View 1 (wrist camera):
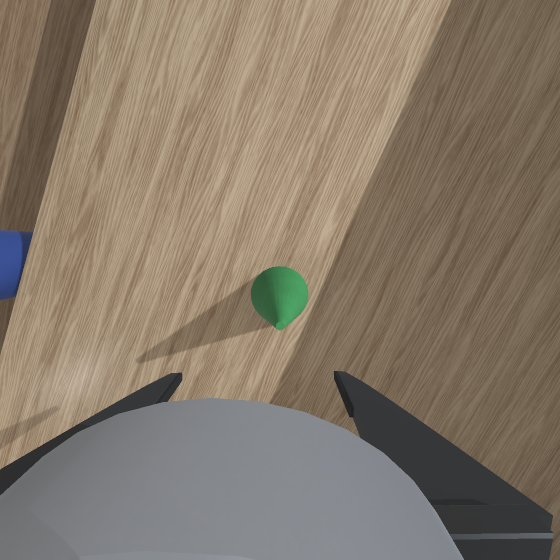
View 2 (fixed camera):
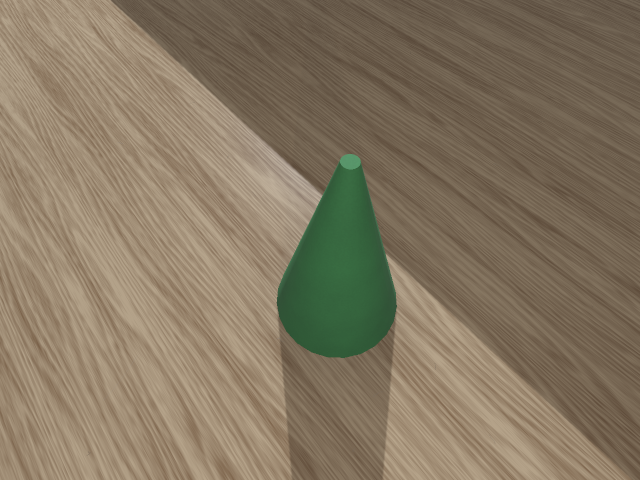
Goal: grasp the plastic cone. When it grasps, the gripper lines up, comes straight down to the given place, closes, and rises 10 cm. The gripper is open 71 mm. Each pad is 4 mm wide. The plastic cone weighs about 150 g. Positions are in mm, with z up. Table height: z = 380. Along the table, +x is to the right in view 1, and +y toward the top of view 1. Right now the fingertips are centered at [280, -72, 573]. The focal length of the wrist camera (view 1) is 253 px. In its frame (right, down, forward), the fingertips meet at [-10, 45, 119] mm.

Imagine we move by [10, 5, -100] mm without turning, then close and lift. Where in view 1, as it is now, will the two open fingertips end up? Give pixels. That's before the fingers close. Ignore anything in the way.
[237, 309] and [320, 308]

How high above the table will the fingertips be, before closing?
93 mm

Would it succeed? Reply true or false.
false

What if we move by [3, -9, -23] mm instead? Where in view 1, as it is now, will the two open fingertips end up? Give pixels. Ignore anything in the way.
[204, 370] and [330, 368]

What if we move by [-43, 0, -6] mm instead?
[99, 369] and [244, 368]

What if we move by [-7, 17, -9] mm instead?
[174, 334] and [317, 333]

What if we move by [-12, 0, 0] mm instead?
[157, 376] and [308, 374]
